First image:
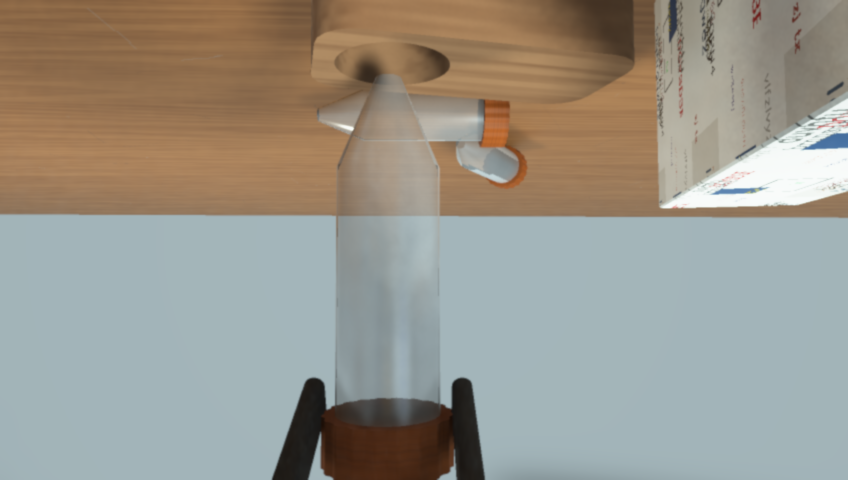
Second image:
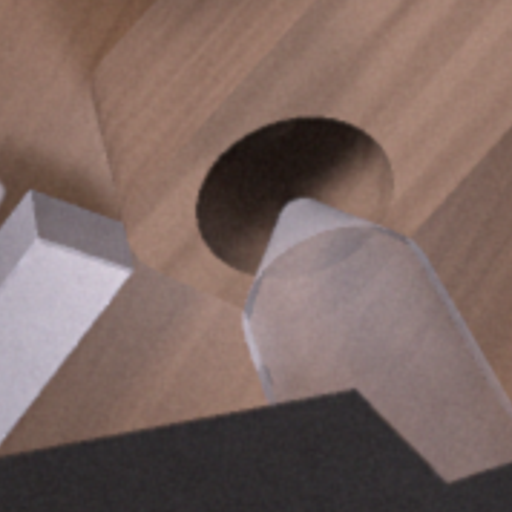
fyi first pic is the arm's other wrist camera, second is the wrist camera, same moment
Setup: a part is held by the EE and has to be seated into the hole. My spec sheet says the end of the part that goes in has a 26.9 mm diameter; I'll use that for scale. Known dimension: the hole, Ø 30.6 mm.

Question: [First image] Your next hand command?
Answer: It's lined up and straight, so push it straight in.
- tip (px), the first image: [388, 78]
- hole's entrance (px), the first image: [392, 65]
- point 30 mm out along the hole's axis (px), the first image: [392, 178]
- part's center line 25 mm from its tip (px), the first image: [388, 171]
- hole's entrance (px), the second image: [299, 199]
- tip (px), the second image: [302, 216]
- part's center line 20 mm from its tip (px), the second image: [334, 287]
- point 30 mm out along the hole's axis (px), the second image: [350, 308]
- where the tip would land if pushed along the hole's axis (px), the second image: [297, 205]
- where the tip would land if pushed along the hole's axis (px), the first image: [388, 66]
